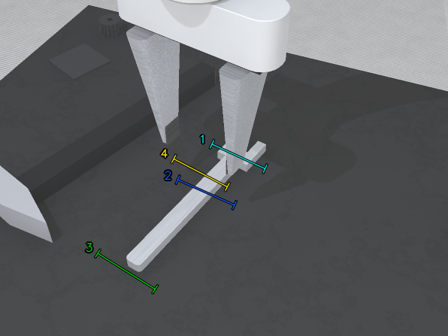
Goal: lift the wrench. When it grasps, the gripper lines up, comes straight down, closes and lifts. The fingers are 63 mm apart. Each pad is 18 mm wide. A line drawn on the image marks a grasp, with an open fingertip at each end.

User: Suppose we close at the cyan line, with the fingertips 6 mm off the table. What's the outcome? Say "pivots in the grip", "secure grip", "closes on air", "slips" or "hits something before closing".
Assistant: secure grip
